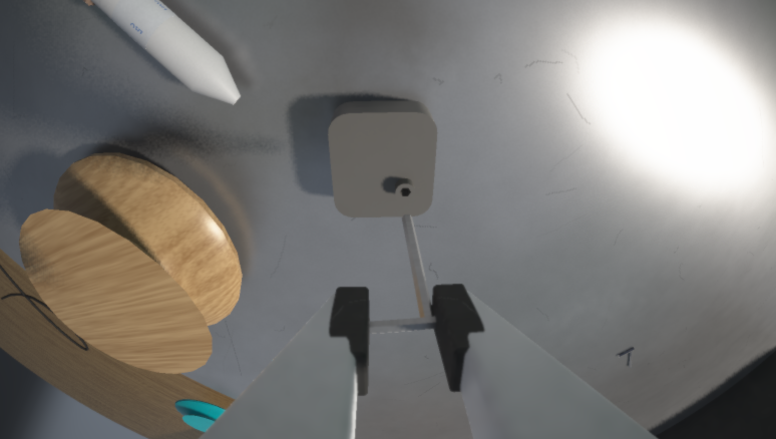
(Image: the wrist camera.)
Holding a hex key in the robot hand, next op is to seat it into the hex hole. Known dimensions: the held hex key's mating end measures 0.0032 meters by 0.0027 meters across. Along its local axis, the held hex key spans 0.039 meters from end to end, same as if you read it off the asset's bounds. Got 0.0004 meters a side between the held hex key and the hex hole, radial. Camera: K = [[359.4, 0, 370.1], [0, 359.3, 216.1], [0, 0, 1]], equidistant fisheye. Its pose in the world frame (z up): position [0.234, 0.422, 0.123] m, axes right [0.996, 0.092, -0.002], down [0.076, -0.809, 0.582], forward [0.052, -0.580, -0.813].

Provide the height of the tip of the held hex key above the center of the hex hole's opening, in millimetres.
20 mm
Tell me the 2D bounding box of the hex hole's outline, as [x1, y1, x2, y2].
[399, 187, 410, 196]
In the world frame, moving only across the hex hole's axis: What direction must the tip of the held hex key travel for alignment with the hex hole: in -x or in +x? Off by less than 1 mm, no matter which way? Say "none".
+x
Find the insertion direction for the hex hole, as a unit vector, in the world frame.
[0.00, 0.00, -1.00]
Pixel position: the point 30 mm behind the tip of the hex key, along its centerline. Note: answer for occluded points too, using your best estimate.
(423,297)
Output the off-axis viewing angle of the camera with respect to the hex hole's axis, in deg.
32.1°
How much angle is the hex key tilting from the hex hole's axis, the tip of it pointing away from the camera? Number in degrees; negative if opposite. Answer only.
-3.7
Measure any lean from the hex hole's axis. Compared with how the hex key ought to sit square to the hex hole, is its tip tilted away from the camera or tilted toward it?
Toward it
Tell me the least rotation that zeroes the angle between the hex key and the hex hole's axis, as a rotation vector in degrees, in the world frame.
[-3, -4, 0]
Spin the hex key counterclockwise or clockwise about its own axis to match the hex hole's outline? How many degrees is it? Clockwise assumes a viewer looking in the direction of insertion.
Can't tell exactly from this view: probably between 18.0° clockwise and 13.0° counterclockwise. A closer look or another angle would help.
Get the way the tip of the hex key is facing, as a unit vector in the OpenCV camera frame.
[-0.06, -0.63, 0.78]
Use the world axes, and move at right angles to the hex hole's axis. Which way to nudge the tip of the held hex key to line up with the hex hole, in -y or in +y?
-y
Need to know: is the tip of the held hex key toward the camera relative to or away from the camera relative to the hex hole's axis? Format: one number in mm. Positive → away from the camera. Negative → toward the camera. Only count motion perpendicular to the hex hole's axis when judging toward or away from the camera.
-4
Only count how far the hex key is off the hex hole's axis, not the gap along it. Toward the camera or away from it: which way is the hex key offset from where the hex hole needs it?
Toward
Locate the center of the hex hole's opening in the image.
(405,192)
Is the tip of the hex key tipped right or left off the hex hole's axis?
left
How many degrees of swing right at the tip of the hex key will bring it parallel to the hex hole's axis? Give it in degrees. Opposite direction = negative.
2.7
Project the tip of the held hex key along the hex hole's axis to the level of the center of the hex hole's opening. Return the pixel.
(401,182)
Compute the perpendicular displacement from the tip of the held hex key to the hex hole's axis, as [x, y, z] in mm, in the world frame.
[1.7, -3.6, 0.0]
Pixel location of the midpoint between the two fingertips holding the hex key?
(400,304)
